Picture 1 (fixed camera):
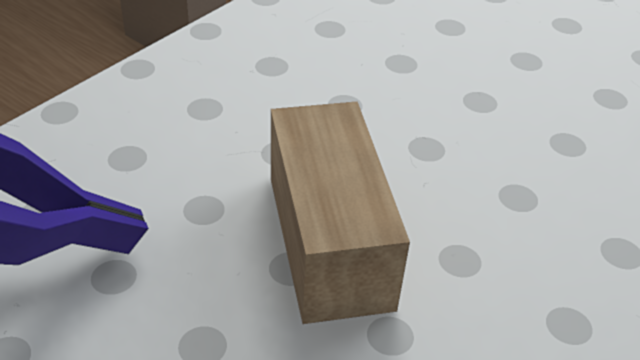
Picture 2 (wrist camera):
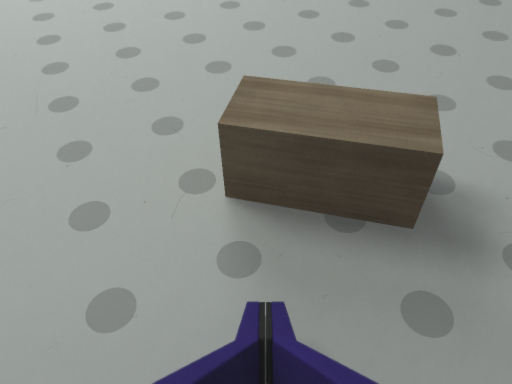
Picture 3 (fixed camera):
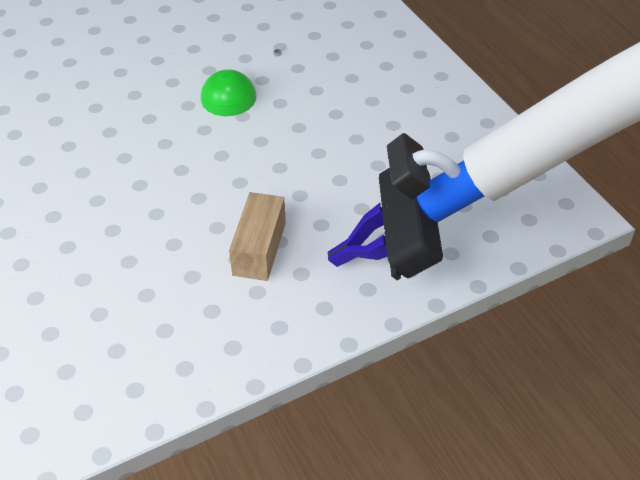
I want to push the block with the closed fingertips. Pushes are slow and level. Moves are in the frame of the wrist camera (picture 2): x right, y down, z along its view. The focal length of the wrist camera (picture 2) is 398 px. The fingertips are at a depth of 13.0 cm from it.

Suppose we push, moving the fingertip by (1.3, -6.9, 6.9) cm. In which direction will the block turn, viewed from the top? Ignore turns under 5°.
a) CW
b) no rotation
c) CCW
a

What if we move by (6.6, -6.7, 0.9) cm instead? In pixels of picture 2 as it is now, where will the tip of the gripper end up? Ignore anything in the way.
(453, 124)

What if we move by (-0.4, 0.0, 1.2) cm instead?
(254, 312)
